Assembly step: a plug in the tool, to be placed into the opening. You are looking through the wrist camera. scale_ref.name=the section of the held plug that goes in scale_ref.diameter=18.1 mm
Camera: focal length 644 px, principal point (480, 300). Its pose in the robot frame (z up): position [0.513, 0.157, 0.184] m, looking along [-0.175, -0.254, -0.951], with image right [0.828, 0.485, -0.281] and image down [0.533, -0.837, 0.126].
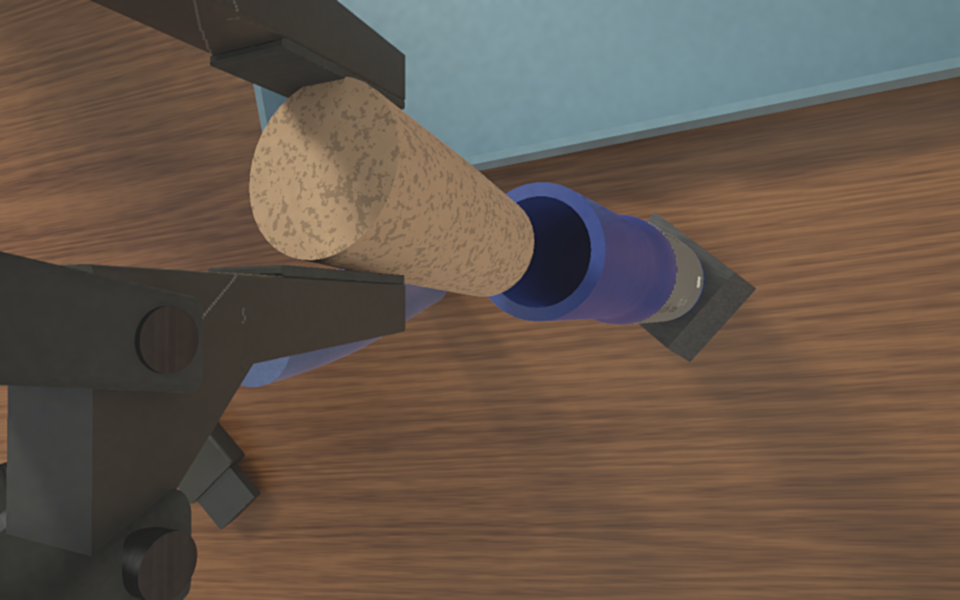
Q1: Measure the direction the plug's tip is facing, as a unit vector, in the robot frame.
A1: [0.28, -0.12, -0.95]

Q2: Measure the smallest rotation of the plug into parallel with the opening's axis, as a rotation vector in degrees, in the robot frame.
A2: [5, 4, 1]

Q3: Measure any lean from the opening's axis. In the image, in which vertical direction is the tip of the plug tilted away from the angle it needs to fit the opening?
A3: Down

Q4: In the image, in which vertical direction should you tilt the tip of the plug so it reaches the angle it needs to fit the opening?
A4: Up

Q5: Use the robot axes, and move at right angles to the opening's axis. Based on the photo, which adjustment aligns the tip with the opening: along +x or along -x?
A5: +x

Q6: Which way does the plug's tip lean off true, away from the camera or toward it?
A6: Toward

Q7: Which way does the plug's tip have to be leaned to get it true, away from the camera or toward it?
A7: Away

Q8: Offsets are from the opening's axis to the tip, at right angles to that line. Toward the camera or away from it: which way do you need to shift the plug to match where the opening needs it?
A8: Toward

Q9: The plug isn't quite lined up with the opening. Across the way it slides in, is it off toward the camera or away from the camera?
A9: away
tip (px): (486, 245)
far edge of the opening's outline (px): (487, 241)
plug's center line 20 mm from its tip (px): (417, 213)
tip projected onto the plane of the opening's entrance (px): (511, 251)
